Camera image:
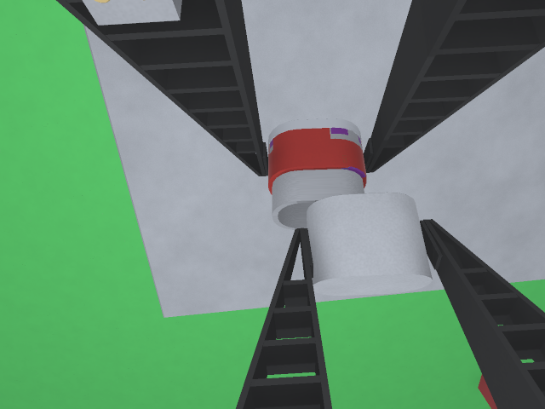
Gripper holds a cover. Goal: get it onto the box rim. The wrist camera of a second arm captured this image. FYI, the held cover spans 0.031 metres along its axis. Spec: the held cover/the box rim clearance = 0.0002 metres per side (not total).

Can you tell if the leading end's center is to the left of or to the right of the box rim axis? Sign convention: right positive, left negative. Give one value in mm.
16.5

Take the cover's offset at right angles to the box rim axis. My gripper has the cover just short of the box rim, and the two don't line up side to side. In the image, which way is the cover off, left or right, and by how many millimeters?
Right, 16.5 mm

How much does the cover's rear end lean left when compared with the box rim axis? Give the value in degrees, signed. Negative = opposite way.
-1

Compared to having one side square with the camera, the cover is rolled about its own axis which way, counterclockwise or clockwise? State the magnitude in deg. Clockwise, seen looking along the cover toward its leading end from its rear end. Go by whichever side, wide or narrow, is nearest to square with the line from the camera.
Clockwise, 12°

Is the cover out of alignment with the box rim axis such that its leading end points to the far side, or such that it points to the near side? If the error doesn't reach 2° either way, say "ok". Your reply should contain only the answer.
Near side

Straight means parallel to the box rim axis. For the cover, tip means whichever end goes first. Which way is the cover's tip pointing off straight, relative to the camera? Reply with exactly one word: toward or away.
toward

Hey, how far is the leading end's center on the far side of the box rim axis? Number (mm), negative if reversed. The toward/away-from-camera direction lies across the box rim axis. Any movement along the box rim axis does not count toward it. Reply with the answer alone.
-3.9

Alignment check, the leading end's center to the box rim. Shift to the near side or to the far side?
Far side

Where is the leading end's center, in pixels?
(359, 210)

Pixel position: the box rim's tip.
(318, 216)

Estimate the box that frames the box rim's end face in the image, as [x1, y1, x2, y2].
[272, 199, 366, 230]

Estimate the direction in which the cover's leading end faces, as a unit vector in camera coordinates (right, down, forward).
[-0.02, -0.90, 0.45]

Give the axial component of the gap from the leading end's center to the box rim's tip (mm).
1.1 mm

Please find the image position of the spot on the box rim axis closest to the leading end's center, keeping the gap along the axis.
(319, 218)

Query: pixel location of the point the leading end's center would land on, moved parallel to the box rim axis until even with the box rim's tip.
(358, 208)
